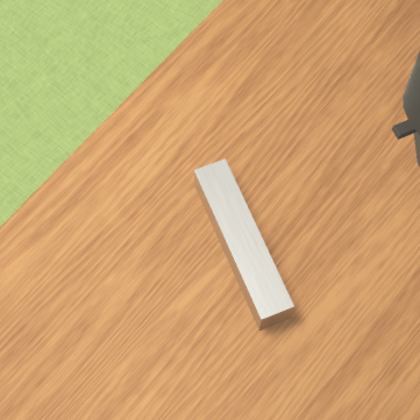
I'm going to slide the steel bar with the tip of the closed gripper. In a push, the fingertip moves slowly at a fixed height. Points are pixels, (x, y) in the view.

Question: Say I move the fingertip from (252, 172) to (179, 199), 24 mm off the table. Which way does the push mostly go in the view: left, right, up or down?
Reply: left

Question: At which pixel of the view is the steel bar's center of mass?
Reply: (242, 243)

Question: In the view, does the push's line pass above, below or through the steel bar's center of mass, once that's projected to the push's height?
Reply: Above it

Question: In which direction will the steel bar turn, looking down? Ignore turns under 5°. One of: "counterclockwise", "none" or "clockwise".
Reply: counterclockwise
